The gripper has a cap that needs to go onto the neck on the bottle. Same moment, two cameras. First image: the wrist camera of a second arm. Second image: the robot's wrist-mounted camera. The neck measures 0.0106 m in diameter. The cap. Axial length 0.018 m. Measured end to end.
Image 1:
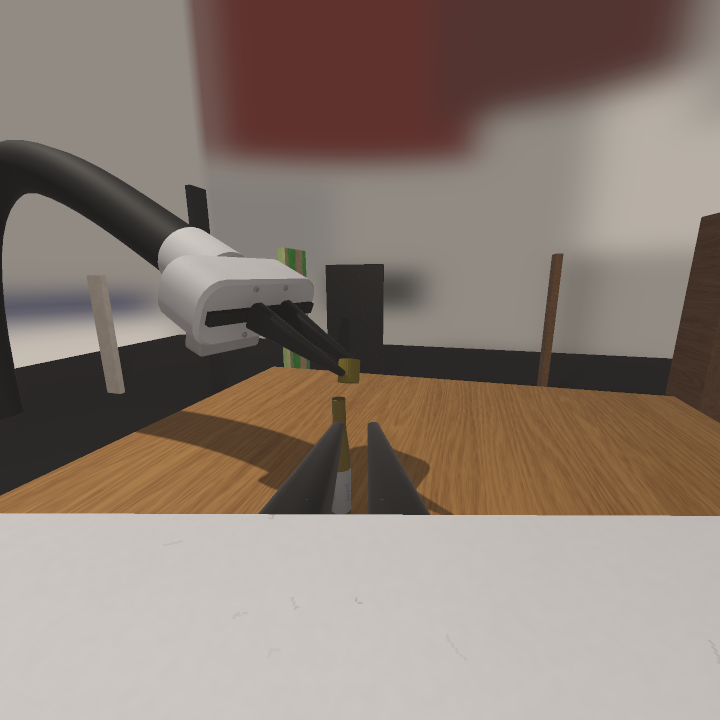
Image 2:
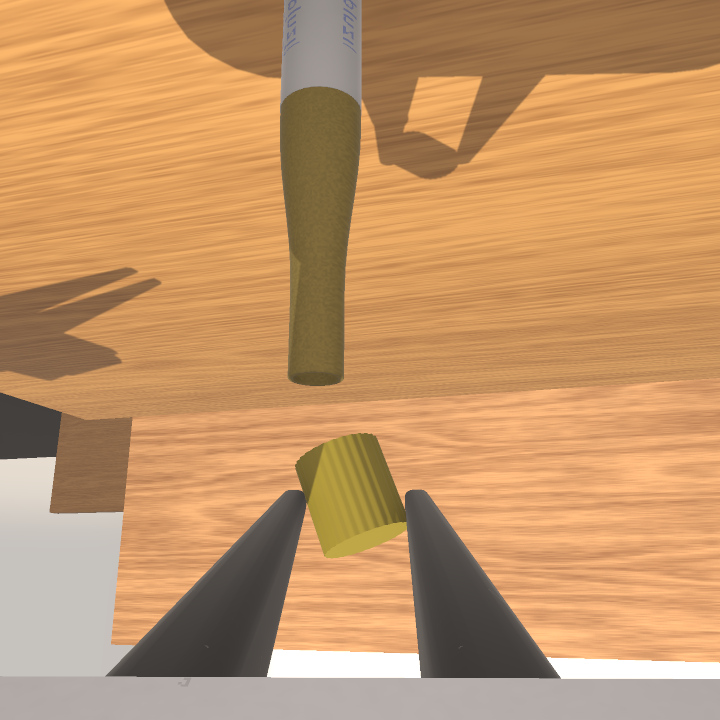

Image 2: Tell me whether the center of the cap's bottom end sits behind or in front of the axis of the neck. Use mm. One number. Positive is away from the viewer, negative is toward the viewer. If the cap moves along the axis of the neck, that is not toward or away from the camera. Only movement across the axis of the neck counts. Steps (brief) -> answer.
Image 2: leading end at (336, 453), neck at (315, 379)
Image 1: leading end at (348, 382), neck at (338, 398)
Let g be the gap along the axis, d the offset away from image 2's camera, and s the offset to the right in image 2
s ≈ 4.1 mm
In image 2 it looks 14.1 mm out along the axis: 0.96 g + 0.26 d = 14.1
In image 1 it looks 7.6 mm across the axis (right is positive): 0.78 d + 0.63 s = 7.6
Solving: g = 12.9 mm, d = 6.4 mm
Final answer: 6.4

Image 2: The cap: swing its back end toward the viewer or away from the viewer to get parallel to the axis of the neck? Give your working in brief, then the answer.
If it were straight, the cap would be seen about 81° from end-on
It's seen about 72° from end-on
Its back end leans 81 - 72 = 9° toward the viewer, so its leading end points away from the viewer
Final answer: Away
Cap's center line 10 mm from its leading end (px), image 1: (349, 369)
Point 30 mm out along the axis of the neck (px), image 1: (337, 360)
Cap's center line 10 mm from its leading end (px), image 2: (353, 501)
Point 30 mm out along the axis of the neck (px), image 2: (312, 544)
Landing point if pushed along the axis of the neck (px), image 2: (337, 388)
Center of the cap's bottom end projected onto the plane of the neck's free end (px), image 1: (348, 398)

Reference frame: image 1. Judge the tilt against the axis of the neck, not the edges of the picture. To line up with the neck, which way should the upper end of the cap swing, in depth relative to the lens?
Toward the lens

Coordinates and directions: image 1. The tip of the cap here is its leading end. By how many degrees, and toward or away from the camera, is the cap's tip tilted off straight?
21 degrees, toward the camera.

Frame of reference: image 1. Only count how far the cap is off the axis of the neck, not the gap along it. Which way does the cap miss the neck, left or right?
right

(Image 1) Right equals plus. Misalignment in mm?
7.6 mm
